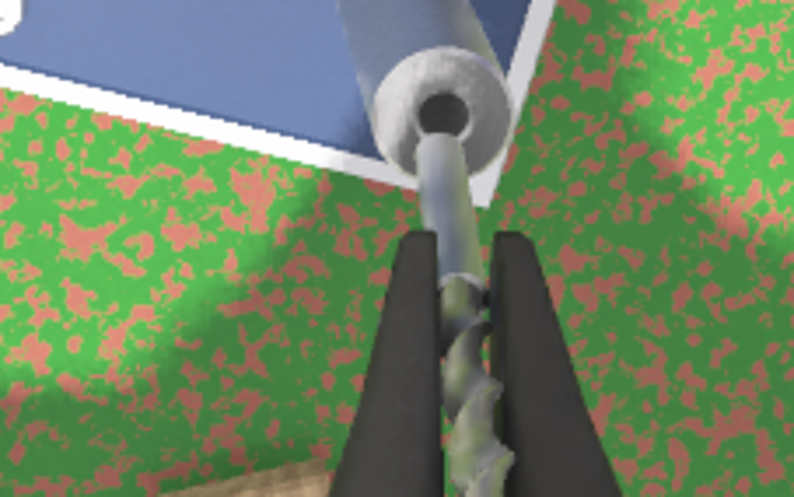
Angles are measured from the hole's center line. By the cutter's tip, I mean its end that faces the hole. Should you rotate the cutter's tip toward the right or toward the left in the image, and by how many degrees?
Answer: Toward the left, 4°
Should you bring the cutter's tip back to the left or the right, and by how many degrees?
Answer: The left, 4°
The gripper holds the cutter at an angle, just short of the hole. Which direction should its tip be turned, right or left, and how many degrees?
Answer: Left, 4 degrees
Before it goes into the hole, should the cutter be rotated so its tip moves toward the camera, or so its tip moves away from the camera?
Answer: It should be rotated so its tip moves toward the camera.
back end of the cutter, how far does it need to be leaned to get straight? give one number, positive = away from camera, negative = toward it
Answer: +2°
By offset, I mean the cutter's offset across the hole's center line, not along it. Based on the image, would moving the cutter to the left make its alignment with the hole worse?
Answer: Yes
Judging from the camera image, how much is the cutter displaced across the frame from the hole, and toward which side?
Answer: 1.1 mm toward the left
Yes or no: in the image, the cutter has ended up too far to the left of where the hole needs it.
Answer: Yes
